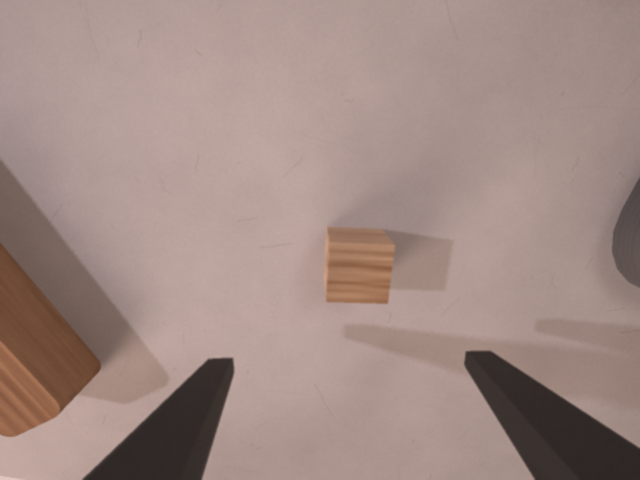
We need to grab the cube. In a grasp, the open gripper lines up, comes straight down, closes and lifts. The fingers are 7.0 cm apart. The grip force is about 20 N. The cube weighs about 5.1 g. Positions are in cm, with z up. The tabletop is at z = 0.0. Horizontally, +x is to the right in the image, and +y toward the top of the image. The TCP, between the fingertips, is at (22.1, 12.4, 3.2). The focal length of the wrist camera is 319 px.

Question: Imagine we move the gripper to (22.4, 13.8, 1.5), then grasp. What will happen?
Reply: It's held firmly, and lifts cleanly.
